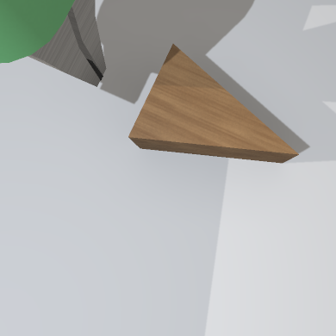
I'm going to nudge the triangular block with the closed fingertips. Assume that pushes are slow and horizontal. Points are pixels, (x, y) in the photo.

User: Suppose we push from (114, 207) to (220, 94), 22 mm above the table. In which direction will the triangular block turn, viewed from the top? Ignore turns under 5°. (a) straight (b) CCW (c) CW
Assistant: c
